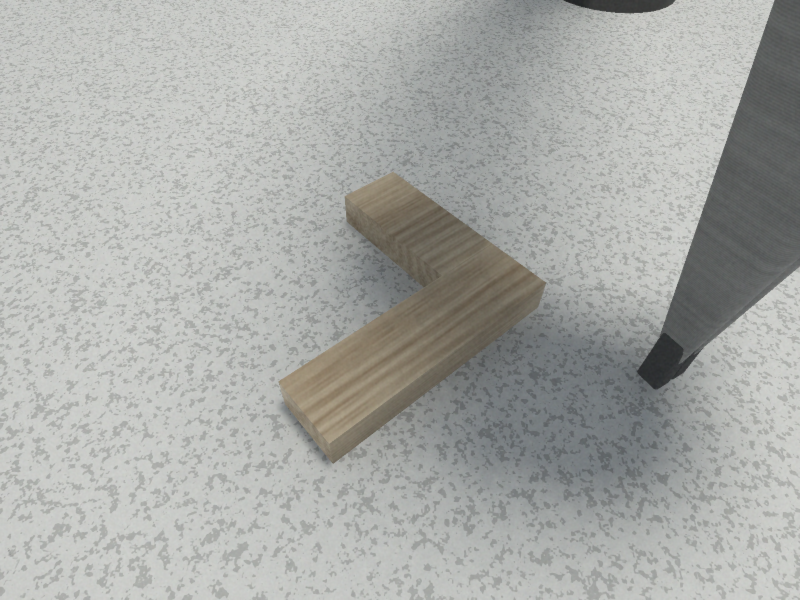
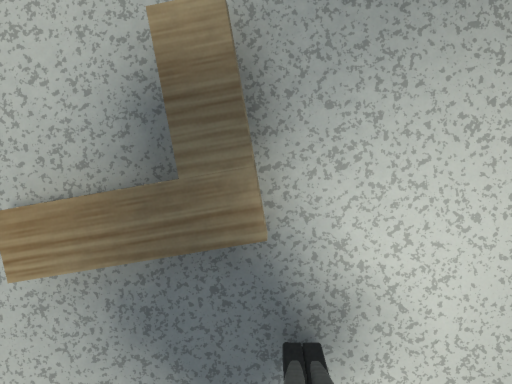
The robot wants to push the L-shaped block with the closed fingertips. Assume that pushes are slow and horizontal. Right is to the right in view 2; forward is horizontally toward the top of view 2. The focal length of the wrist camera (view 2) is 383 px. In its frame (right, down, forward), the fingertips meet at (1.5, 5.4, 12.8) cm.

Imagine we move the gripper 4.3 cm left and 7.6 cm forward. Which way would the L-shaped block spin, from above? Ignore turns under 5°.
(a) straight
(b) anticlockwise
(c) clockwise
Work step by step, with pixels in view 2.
The push goes from (301, 352) to (170, 122).
In view 2, it goes mostly up.
The center of mass is at (160, 173).
The push's line passes right of the center of mass.
Pushing up, right of the center of mass, turns it counterclockwise.
Answer: b
